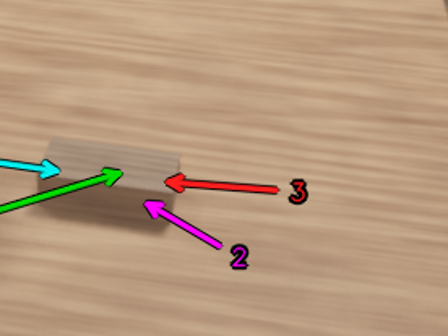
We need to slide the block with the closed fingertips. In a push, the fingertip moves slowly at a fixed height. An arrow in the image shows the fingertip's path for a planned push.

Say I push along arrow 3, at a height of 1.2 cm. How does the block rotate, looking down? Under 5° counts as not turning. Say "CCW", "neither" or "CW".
neither
